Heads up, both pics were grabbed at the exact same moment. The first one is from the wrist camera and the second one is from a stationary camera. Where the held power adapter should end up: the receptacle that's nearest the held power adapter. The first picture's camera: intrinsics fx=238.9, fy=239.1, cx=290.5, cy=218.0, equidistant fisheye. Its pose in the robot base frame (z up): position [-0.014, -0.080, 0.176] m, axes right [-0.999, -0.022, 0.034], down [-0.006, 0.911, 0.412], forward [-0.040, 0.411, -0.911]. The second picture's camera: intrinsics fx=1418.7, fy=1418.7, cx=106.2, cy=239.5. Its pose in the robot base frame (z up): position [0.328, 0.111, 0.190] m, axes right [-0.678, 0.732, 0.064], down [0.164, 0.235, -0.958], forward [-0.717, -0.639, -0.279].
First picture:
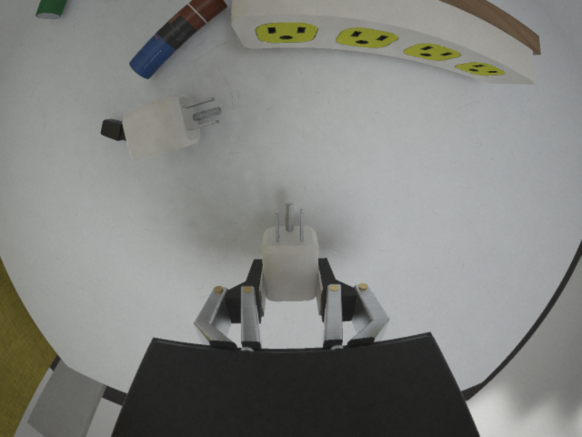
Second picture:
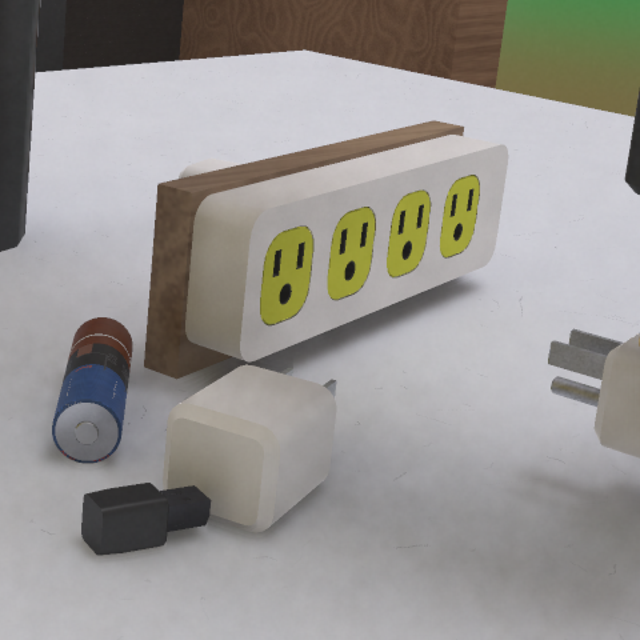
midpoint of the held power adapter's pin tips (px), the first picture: (289, 206)
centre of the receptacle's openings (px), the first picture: (286, 33)
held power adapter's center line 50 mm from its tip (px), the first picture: (290, 282)
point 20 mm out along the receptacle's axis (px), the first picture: (286, 73)
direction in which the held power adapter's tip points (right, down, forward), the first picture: [-0.01, -0.91, -0.41]
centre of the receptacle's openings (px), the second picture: (287, 275)
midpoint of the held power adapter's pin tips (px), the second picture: (557, 363)
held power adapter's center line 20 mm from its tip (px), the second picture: (631, 385)
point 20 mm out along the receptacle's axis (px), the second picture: (344, 292)
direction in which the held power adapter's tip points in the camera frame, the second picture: [-0.76, -0.23, 0.61]
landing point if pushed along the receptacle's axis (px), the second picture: (286, 283)
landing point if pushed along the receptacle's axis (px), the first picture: (286, 35)
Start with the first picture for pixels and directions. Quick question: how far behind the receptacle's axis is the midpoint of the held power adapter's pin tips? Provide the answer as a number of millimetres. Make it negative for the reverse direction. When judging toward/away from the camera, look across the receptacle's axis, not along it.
2
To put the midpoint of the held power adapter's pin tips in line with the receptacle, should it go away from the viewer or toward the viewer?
toward
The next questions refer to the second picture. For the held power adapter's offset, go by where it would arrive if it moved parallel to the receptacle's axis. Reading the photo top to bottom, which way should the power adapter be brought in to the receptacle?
Toward the top
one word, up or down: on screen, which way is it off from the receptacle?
down
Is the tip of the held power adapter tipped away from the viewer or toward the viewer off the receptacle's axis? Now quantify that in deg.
0°
